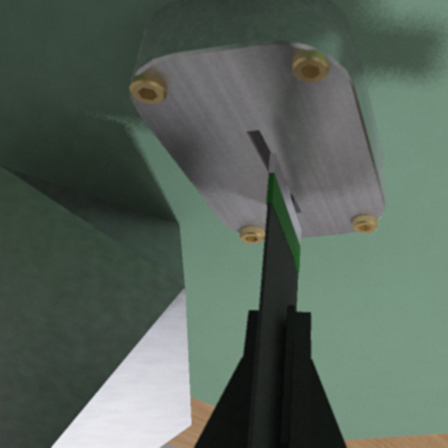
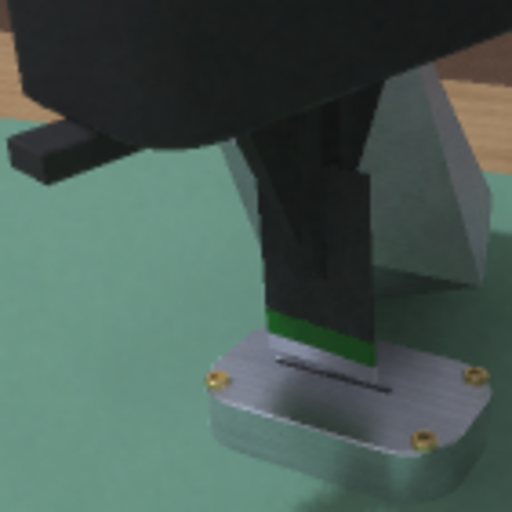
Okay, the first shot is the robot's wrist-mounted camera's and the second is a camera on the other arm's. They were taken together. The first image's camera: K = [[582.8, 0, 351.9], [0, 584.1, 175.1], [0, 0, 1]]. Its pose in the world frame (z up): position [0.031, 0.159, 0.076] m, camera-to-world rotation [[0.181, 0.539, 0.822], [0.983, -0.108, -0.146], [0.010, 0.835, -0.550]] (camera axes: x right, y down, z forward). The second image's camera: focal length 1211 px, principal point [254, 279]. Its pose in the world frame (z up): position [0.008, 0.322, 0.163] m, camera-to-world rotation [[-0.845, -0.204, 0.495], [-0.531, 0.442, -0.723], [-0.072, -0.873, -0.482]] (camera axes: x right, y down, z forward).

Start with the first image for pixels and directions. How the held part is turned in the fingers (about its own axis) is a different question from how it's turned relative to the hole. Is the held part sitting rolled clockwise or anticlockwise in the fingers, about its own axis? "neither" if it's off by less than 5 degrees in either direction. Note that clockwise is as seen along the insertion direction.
Anticlockwise
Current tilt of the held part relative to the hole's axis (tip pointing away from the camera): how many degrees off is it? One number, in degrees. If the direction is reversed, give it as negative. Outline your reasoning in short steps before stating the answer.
If it were straight, the held part would be seen about 59° from end-on
It's seen about 59° from end-on
Its rear end leans 59 - 59 = 0°
Final answer: 0
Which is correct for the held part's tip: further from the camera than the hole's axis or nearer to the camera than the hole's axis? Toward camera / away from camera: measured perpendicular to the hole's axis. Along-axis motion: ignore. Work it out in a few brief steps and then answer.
The first image: tip at [287, 195], hole at [277, 176]
The second image: tip at [320, 363], hole at [331, 374]
Let g be the gap along the axis, d the offset away from the first image's camera, and s the offset to the right in the first image
s ≈ 2.2 mm
In the first image it looks 3.6 mm out along the axis: 0.84 g + 0.55 d - 0.01 s = 3.6
In the second image it looks -2.4 mm across the axis (right is positive): -0.66 d - 0.75 s = -2.4
Solving: g = 3.6 mm, d = 1.1 mm
Final answer: Further
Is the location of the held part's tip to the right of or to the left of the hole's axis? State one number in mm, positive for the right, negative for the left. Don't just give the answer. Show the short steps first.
Tip at [287, 195], hole at [277, 176]
Gap along the axis ≈ 3.6 mm
Pushed straight in, it lands at [288, 179]
Its miss has a component of 11.5 px to the right
Scale that way ≈ 5.12 px/mm
Offset = 11.5 / 5.12 = 2.2 mm
Final answer: 2.2
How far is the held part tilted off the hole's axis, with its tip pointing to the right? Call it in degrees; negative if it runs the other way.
0
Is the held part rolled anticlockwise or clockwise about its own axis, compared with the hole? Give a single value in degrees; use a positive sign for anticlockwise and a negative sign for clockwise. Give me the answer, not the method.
-6
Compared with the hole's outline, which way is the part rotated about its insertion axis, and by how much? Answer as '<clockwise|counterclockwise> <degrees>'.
clockwise 6
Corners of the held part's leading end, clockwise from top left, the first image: [270, 154], [276, 153], [301, 229], [296, 229]
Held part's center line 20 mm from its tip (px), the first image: [281, 293]
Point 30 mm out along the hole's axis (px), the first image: [266, 326]
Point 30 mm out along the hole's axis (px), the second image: [326, 256]
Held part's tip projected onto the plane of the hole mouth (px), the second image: [321, 377]
